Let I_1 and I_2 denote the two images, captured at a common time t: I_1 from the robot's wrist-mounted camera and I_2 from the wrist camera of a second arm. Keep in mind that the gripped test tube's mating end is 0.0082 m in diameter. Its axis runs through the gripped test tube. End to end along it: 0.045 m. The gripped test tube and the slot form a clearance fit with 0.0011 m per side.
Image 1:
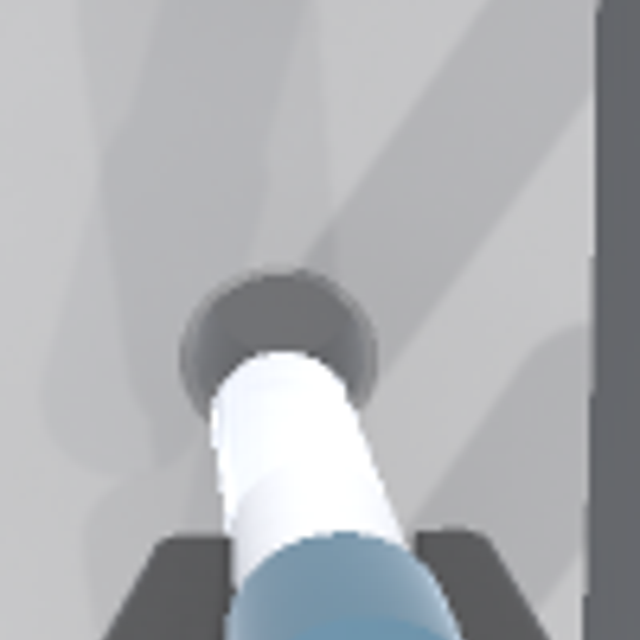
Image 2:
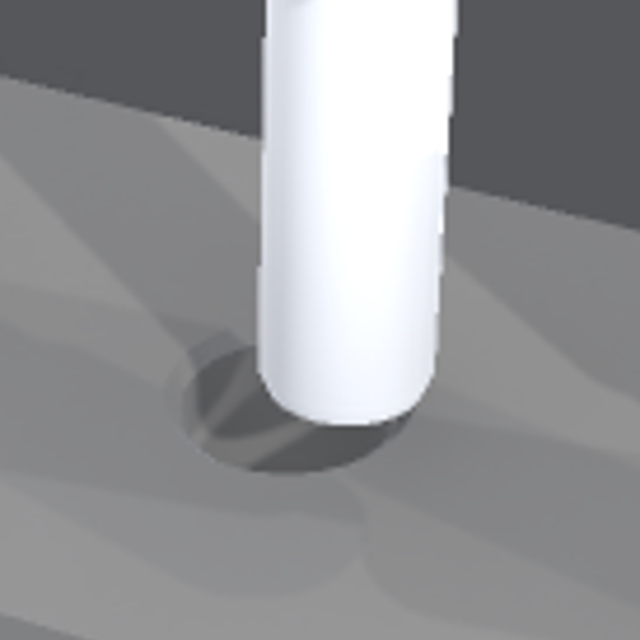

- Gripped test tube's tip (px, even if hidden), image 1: (280, 412)
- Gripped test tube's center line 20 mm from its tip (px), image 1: (309, 524)
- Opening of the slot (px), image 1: (279, 360)
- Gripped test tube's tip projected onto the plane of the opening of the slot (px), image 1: (280, 405)
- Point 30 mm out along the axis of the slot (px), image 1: (268, 532)
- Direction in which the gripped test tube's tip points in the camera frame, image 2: [0.01, 0.75, 0.66]
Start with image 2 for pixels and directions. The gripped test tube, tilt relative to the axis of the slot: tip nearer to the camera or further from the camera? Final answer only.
Nearer
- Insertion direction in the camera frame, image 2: [0.04, 0.69, 0.72]
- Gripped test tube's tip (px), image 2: (345, 381)
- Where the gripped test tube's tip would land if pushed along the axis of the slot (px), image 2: (345, 407)
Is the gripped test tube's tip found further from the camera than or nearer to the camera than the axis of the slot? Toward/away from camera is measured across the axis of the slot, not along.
Nearer
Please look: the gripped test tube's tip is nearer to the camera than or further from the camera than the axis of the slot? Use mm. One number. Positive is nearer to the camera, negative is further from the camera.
1
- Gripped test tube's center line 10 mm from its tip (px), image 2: (353, 191)
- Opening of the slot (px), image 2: (289, 394)
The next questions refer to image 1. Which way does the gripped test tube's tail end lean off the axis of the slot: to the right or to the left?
Right
